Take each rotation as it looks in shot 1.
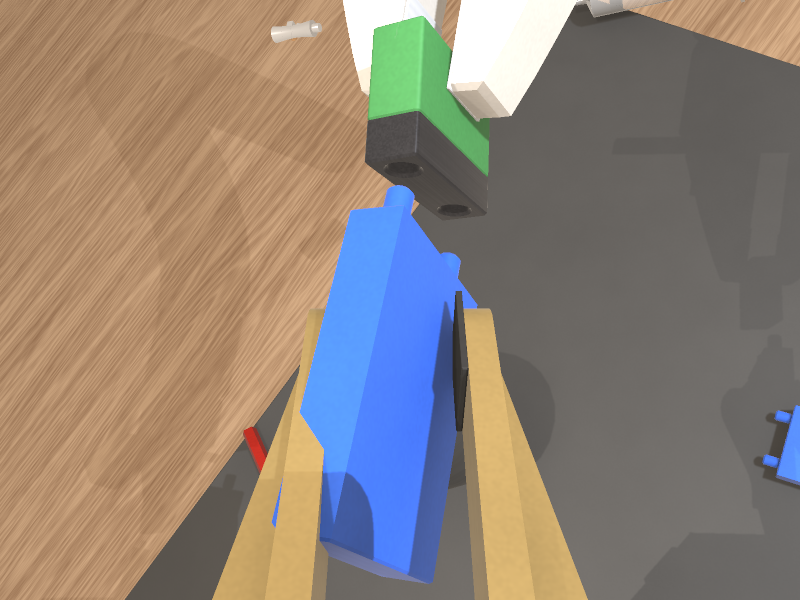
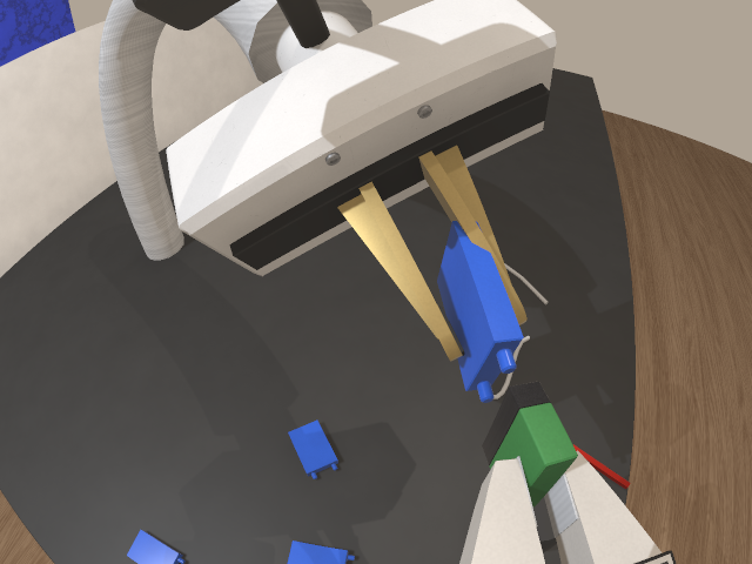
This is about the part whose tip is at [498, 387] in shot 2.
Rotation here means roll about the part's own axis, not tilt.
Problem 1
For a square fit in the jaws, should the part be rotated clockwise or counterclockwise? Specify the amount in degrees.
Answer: Clockwise, 24.9 degrees
